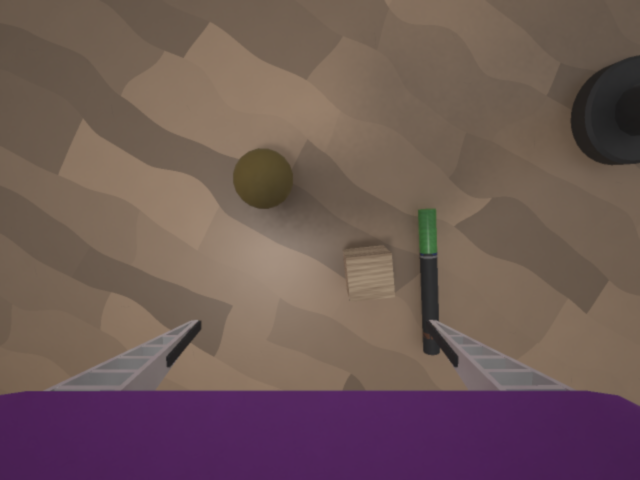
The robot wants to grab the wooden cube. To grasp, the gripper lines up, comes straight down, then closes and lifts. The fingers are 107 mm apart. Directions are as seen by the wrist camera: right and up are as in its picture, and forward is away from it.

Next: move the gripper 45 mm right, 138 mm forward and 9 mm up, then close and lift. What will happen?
It's held firmly, and lifts cleanly.

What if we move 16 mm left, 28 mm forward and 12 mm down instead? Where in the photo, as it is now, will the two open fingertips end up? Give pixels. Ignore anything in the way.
[189, 333] and [381, 333]

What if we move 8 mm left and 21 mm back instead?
[165, 336] and [421, 336]

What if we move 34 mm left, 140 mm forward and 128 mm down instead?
[217, 430] and [338, 430]
